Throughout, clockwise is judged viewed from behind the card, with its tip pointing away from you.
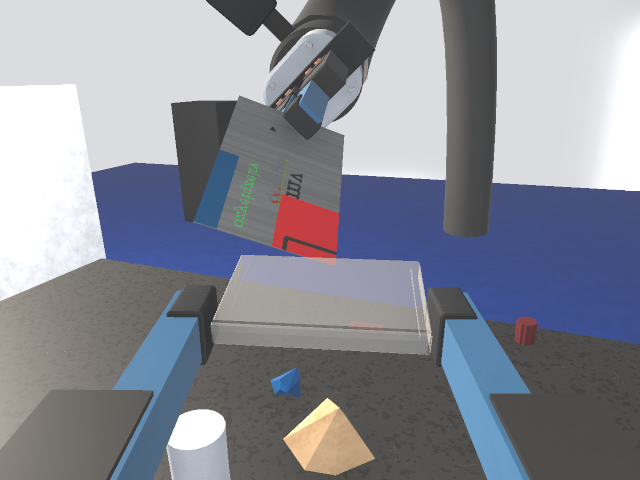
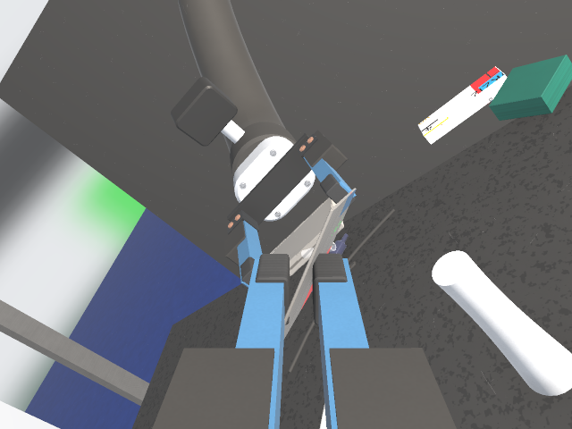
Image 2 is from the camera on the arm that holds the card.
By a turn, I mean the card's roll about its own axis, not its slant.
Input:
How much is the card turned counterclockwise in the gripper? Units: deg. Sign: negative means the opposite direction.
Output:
-23
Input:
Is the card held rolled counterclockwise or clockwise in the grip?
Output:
clockwise
